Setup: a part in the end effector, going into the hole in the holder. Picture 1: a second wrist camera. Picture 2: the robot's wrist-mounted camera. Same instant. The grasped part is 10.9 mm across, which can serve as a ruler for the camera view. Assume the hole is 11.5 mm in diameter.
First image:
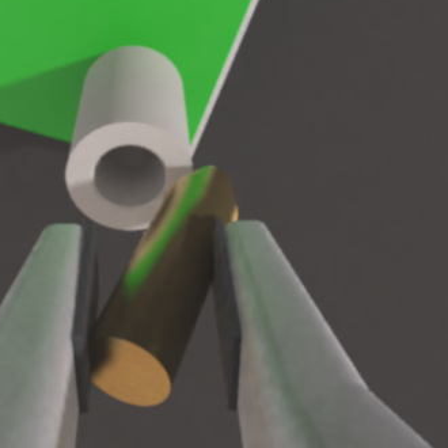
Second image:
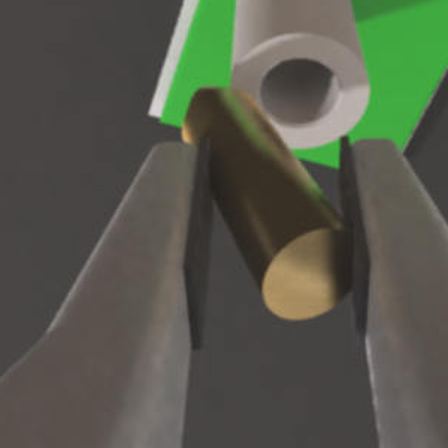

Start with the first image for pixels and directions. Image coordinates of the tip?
[213, 179]

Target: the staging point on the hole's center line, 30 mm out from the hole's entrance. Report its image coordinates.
[123, 318]

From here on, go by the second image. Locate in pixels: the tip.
[207, 101]

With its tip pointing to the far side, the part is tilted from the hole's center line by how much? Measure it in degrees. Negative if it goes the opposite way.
6

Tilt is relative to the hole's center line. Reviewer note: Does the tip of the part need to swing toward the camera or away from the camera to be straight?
The tip needs to swing 6° toward the camera.

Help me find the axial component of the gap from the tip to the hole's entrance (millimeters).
1 mm

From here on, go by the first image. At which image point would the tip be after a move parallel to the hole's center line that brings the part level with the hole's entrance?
[213, 175]

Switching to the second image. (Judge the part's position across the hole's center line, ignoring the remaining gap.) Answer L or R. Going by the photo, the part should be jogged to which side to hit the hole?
R

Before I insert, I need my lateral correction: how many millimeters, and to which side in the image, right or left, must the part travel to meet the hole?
13 mm, right

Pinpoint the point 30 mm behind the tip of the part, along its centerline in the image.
[288, 233]

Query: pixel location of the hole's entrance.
[299, 93]

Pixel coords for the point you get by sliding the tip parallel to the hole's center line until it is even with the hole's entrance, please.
[207, 96]

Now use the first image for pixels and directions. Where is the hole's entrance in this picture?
[129, 178]

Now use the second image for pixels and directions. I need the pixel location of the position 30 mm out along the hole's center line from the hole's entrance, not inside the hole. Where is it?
[312, 256]

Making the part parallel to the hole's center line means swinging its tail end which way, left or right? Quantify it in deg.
Left, 21 degrees

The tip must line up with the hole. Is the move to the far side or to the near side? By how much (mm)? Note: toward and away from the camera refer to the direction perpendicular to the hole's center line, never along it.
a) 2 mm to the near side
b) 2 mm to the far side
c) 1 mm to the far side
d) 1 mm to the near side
d

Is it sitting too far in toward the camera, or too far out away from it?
Too far out away from it

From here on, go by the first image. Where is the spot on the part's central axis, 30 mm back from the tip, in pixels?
[145, 326]

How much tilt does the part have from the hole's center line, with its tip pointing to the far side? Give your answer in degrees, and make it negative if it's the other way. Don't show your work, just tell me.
-4

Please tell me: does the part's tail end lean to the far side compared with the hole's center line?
Yes

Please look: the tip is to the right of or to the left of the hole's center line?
Right

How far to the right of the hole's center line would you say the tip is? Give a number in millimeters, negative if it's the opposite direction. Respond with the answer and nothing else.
13
